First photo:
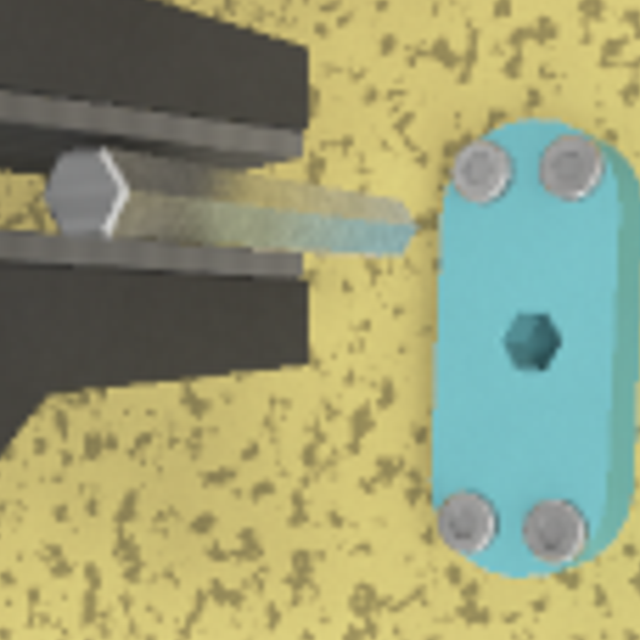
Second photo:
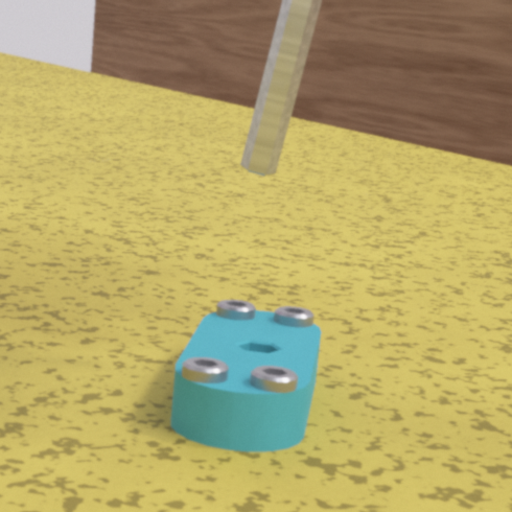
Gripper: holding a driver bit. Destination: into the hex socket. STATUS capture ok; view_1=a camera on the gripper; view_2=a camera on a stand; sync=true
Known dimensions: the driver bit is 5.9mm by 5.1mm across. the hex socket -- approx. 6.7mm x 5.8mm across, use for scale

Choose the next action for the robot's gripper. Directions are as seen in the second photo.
Tilt the driver bit's back end 9° left and 5° away from the camera, pivoting on its tip. Twist it 3° clockwise, as seen from its back end. Move the driver bit 2.9 mm right and 9.6 mm toward the camera. Then slide it straight in.
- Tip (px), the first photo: (388, 229)
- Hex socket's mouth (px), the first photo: (529, 341)
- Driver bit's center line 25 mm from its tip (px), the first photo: (289, 217)
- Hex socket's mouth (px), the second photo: (258, 346)
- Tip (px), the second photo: (257, 171)
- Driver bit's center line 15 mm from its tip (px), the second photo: (281, 80)
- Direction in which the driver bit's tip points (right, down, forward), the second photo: [-0.21, 0.92, 0.32]
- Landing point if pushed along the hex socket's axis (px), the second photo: (242, 329)
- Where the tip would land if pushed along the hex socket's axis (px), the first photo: (501, 253)
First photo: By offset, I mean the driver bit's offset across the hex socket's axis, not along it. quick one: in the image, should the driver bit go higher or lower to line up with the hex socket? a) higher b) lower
b
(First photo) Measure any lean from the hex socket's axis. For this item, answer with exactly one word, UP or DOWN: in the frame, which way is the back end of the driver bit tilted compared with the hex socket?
DOWN
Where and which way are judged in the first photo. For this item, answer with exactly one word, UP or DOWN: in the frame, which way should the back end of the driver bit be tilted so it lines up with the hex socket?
UP
